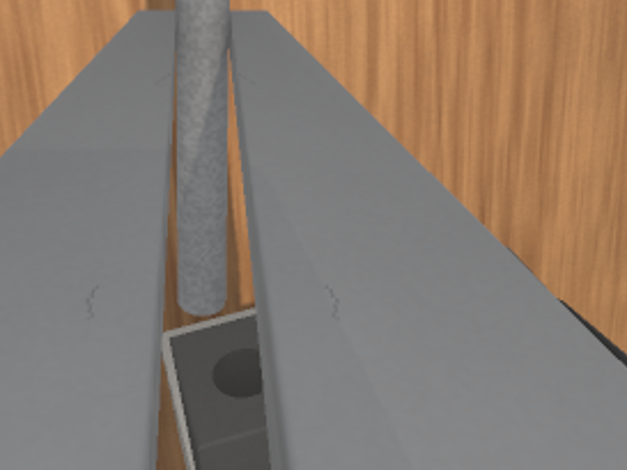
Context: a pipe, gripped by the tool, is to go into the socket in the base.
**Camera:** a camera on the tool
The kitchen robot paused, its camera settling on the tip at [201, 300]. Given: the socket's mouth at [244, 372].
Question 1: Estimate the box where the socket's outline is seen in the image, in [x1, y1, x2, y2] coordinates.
[212, 348, 276, 397]

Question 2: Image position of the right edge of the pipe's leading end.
[225, 298]

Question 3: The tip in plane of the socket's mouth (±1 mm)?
no

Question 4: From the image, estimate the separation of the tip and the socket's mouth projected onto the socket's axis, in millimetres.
9.0

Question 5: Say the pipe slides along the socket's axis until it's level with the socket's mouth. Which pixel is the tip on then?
[209, 343]

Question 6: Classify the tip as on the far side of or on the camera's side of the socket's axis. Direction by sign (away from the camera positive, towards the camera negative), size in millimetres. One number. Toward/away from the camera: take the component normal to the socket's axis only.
7.9

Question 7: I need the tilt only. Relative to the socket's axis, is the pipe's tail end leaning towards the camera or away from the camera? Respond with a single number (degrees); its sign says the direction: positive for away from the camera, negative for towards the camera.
2

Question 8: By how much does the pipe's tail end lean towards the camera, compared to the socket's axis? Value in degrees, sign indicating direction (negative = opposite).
-2

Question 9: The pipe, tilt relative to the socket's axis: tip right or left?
left
